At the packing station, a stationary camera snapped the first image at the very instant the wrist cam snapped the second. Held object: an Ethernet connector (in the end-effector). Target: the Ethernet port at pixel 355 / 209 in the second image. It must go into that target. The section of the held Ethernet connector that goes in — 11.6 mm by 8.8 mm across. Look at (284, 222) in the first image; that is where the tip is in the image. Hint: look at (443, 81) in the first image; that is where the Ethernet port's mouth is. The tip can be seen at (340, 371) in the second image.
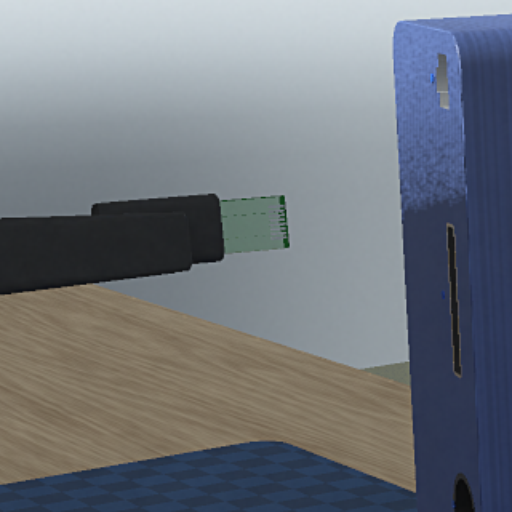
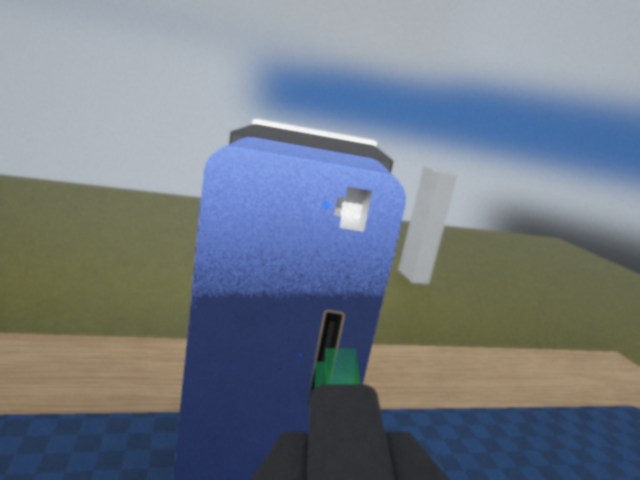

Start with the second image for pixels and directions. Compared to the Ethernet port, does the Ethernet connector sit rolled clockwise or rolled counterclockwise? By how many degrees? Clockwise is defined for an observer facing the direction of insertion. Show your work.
Across its tip, its midline runs from (320, 371) to (359, 371)
Matched to the Ethernet port, that would run from (320, 368) to (359, 373)
So it's rolled about 10° counterclockwise
Answer: Counterclockwise, 10°
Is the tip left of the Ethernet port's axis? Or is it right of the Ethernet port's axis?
Left
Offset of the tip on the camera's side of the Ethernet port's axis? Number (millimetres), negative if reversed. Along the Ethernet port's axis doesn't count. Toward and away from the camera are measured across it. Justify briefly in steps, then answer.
The second image: tip at (340, 371), Ethernet port at (355, 209)
The first image: tip at (284, 222), Ethernet port at (443, 81)
Let g be the gap along the axis, d the offset away from the second image's camera, and s the offset to the right in the second image
s ≈ -10.4 mm
In the second image it looks 33.2 mm out along the axis: 0.24 g + 0.96 d + 0.16 s = 33.2
In the first image it looks 37.5 mm out along the axis: 0.96 g - 0.07 d - 0.26 s = 37.5
Solving: g = 38.2 mm, d = 26.8 mm
Answer: -26.8
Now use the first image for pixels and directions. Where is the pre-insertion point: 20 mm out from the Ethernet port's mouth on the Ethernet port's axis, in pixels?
(356, 87)
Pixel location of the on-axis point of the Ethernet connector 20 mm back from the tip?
(194, 229)
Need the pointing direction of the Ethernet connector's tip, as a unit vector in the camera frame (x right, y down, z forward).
[0.94, -0.10, 0.32]
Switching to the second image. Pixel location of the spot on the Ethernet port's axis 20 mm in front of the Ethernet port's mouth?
(361, 228)
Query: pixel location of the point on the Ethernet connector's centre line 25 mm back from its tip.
(346, 453)
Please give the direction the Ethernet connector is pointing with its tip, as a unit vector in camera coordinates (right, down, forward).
[0.00, -0.29, 0.96]
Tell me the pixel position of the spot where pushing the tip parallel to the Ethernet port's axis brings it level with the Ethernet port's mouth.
(334, 300)
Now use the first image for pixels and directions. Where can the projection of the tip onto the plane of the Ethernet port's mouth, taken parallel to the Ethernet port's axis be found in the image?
(448, 208)
